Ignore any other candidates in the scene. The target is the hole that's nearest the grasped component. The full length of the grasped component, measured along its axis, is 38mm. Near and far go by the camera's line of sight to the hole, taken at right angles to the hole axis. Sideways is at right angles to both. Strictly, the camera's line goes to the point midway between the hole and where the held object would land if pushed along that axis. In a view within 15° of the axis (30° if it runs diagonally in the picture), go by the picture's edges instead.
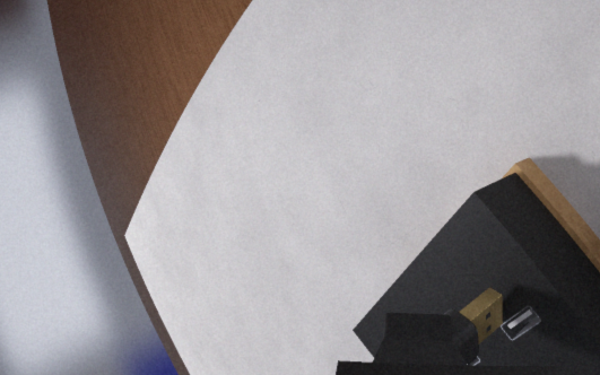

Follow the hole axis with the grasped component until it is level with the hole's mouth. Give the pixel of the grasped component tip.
[500, 302]

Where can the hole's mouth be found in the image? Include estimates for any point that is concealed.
[520, 323]

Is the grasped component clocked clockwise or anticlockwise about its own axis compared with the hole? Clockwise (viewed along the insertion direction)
Anticlockwise

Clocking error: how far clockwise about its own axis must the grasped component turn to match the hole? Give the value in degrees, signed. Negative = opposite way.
33.1

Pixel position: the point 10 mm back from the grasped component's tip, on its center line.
[470, 327]

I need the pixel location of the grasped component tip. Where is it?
[496, 305]

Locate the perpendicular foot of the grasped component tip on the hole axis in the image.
[516, 327]

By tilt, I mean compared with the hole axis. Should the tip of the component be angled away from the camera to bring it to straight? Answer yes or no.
yes

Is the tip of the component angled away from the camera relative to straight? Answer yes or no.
no
